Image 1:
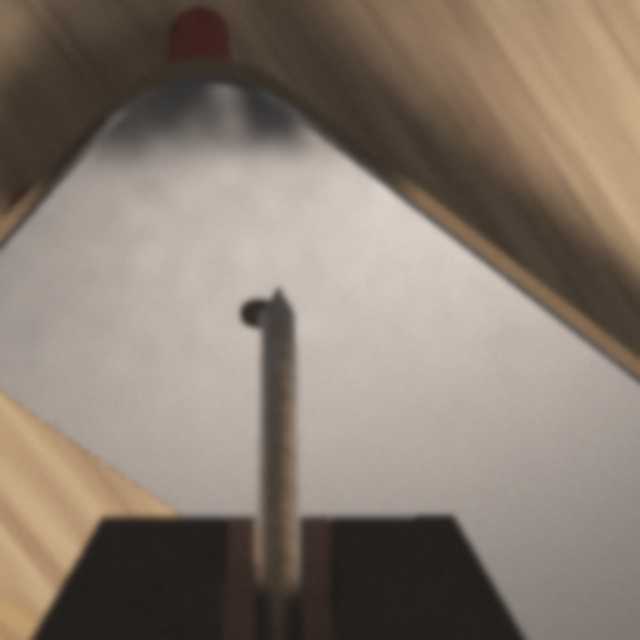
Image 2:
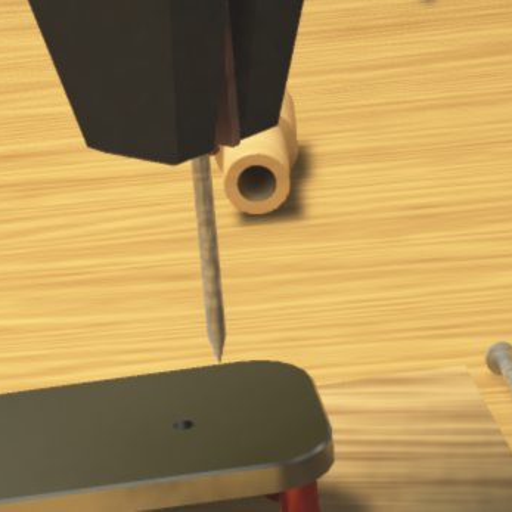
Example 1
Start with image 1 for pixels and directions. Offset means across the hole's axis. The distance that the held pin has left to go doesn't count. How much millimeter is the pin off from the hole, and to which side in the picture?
1.6 mm to the right

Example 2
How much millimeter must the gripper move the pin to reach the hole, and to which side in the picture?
1.6 mm to the left

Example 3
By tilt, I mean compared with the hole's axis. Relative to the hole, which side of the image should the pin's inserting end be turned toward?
Left

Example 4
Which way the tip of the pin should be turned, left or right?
It should be turned to the left.

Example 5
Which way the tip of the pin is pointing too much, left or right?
It points too much to the right.

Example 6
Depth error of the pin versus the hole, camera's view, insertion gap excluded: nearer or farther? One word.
nearer
